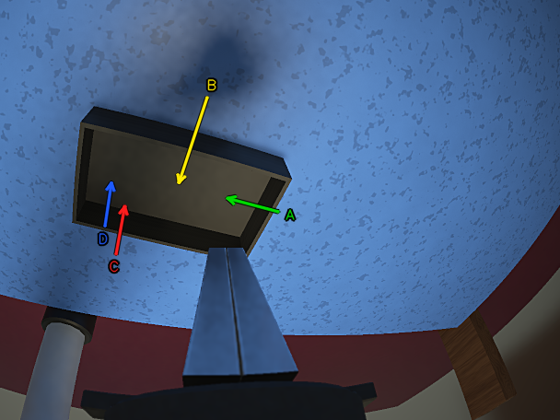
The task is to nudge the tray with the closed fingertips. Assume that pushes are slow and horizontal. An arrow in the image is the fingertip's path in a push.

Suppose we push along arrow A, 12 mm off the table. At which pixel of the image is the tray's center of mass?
[175, 186]

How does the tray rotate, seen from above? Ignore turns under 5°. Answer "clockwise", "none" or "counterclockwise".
none
